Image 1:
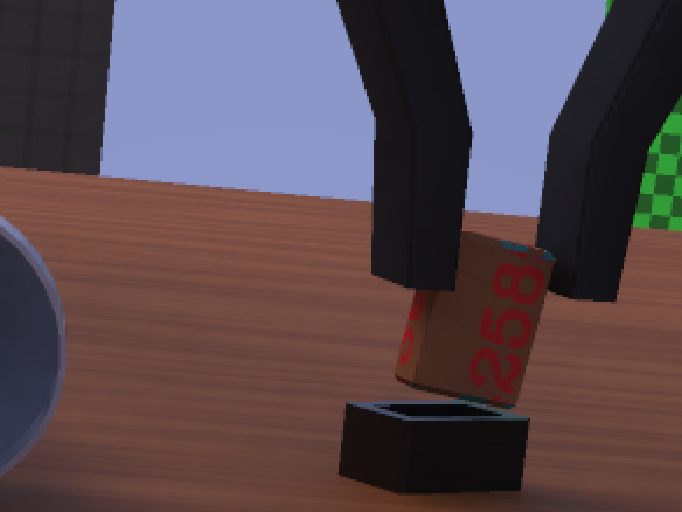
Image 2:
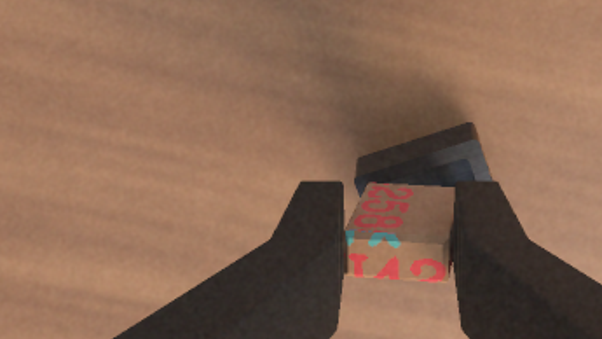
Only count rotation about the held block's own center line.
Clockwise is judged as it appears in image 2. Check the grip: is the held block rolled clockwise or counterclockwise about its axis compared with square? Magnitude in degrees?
0°
